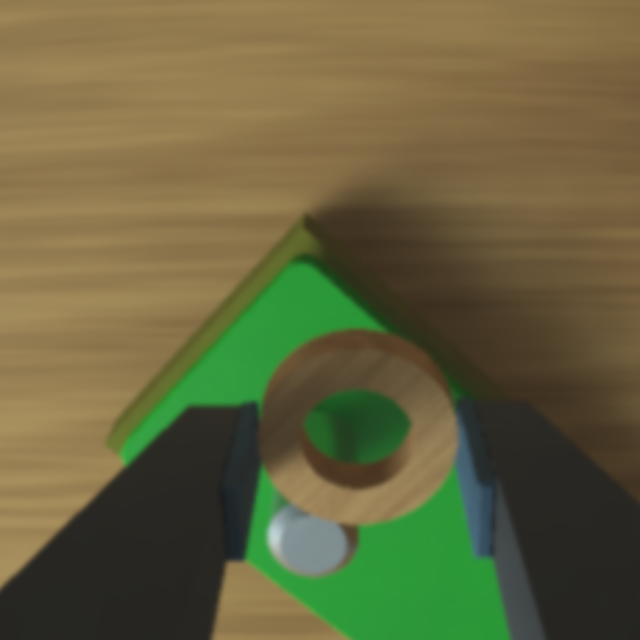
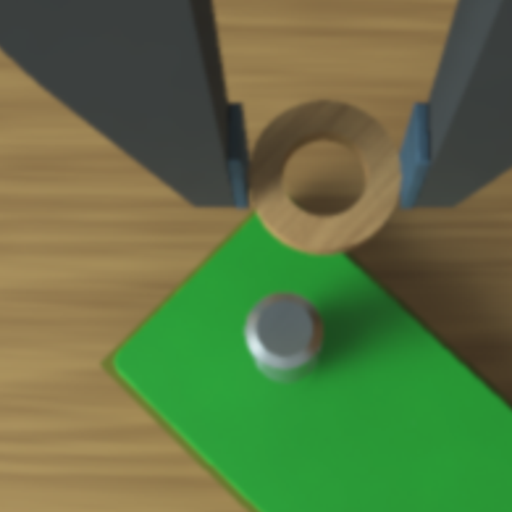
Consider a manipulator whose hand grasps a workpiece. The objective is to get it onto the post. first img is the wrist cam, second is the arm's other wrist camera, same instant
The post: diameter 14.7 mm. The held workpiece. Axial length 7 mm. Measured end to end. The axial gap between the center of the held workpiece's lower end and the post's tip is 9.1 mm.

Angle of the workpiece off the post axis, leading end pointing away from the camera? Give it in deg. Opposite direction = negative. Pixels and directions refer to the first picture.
-4
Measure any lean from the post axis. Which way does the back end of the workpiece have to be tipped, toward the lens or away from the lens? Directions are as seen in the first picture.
Toward the lens
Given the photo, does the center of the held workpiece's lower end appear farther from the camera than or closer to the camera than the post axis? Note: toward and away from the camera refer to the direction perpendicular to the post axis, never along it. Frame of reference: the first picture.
closer
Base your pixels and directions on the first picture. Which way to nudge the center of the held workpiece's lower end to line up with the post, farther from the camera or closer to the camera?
farther
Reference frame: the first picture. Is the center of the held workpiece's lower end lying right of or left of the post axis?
right
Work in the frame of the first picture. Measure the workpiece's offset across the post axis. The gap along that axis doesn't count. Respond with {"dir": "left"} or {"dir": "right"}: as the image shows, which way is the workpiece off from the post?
{"dir": "right"}
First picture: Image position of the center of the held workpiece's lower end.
x=357, y=416
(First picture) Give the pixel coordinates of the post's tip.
x=313, y=544
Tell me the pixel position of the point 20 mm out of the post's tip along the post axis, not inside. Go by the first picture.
x=308, y=614
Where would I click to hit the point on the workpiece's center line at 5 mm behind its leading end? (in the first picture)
x=357, y=433
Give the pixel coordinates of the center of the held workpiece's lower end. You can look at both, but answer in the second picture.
x=324, y=181
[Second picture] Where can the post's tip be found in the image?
x=284, y=328
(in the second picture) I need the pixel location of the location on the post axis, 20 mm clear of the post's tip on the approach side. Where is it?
x=282, y=313
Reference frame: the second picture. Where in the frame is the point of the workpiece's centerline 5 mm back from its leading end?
x=324, y=176
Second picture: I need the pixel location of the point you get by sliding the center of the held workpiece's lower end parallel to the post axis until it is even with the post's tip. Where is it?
x=323, y=194
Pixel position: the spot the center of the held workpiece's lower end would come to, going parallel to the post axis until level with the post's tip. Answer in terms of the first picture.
x=357, y=392
